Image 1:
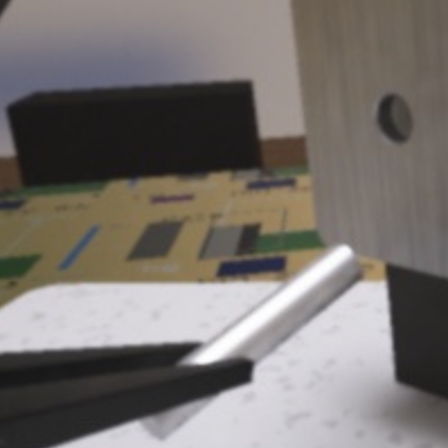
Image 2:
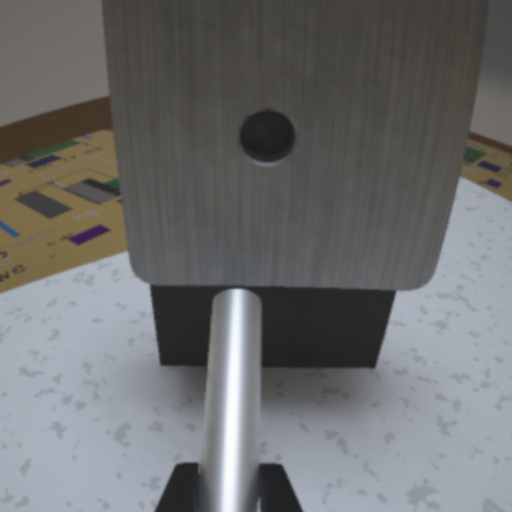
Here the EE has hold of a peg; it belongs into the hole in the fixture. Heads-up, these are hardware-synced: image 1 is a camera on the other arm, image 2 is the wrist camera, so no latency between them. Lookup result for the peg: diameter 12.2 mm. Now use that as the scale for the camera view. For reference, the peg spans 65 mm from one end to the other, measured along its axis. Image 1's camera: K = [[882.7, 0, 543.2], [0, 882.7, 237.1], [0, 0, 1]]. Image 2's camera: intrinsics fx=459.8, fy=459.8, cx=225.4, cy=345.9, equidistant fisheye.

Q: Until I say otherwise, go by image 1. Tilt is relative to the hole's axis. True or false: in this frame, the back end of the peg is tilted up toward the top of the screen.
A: False
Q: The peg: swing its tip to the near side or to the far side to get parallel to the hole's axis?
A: Far side
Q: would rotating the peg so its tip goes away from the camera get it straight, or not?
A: yes
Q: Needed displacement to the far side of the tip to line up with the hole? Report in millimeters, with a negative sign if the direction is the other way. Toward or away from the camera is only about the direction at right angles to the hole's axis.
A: -19.3
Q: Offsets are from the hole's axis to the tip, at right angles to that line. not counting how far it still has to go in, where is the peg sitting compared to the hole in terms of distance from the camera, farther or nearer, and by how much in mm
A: farther, 19.3 mm
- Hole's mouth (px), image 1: [392, 119]
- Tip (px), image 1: [347, 263]
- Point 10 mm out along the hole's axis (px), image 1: [365, 125]
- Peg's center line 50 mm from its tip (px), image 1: [200, 378]
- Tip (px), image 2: [237, 304]
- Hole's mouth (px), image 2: [267, 137]
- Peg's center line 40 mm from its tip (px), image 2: [230, 460]
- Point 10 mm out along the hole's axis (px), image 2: [270, 150]
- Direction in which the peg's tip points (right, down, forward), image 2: [0.05, -0.85, 0.52]
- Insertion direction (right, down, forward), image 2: [0.03, -0.67, 0.75]
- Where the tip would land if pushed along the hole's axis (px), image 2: [237, 271]
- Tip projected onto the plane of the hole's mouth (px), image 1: [386, 247]
